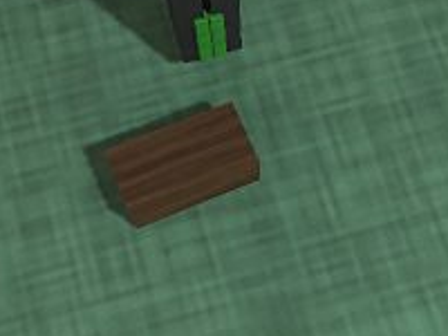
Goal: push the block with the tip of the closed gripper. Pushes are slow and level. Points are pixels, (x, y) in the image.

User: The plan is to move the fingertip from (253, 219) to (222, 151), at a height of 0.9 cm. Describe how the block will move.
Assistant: It slides, and turns counterclockwise by about 40° (seen from above).
